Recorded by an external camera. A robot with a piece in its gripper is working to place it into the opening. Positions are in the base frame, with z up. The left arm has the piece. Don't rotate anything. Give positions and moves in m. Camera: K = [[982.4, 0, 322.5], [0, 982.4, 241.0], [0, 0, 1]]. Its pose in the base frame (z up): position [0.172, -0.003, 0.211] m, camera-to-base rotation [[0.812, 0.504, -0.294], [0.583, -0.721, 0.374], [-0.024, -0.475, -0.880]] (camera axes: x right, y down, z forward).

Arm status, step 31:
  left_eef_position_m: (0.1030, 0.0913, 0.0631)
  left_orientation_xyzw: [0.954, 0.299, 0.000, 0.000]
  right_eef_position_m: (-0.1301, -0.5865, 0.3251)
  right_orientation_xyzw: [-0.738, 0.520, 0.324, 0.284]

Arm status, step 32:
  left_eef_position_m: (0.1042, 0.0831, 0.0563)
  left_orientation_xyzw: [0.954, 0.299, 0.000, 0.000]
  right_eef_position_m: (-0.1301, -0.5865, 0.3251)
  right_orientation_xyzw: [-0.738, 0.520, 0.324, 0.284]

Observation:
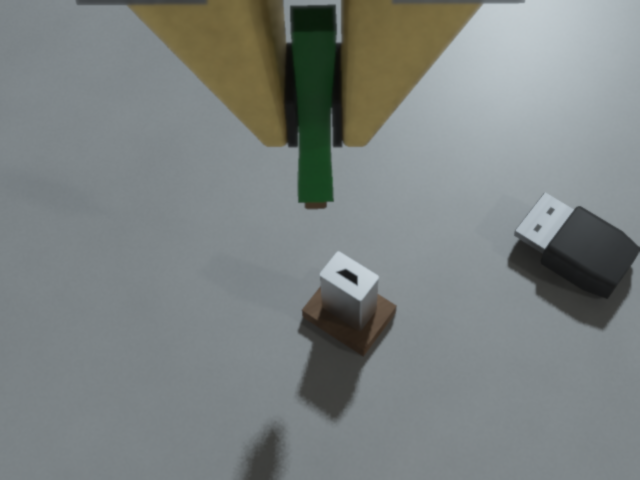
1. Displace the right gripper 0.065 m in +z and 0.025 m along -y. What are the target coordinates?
(-0.1301, -0.6115, 0.3901)
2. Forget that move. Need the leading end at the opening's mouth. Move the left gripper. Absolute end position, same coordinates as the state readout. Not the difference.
(0.1152, 0.0801, 0.0403)
